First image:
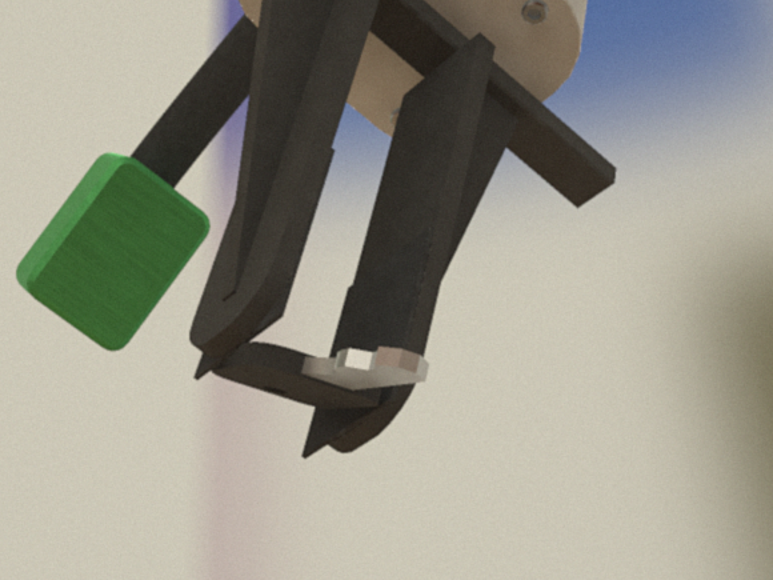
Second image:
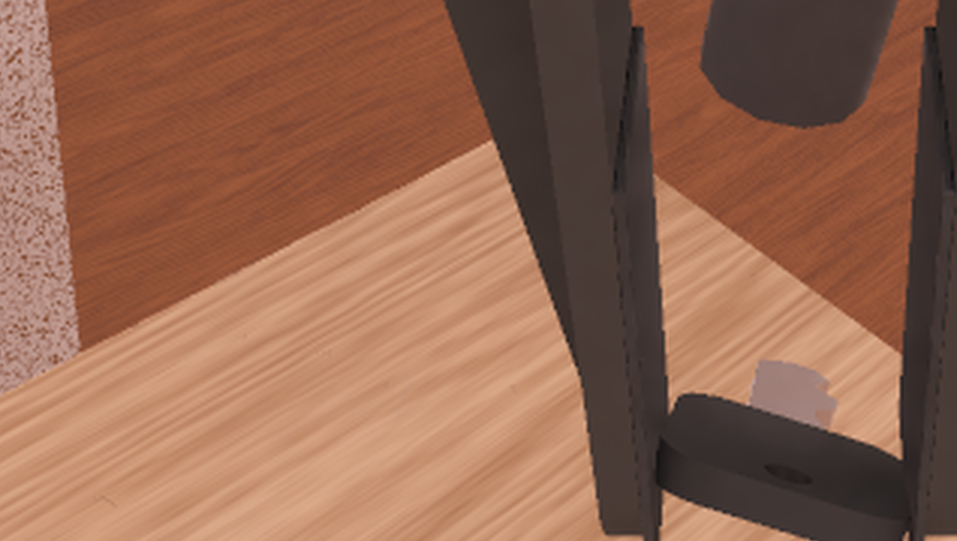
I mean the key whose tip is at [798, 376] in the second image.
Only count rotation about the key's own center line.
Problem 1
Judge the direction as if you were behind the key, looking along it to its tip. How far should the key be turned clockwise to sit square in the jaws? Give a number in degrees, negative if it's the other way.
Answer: -18
